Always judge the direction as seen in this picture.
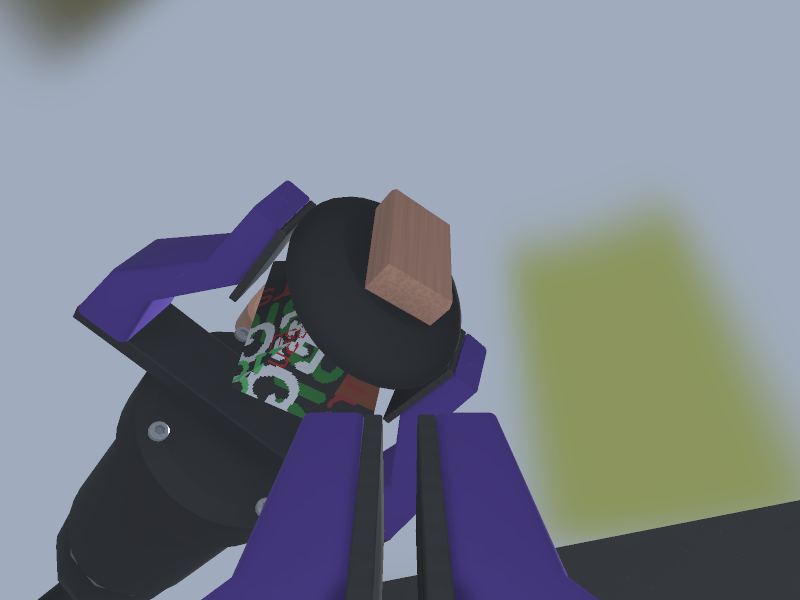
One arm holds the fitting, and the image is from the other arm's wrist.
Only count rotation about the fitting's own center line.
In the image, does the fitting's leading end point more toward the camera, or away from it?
toward
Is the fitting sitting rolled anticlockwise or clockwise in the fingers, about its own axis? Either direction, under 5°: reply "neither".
anticlockwise
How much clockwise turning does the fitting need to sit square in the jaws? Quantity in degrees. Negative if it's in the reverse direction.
16
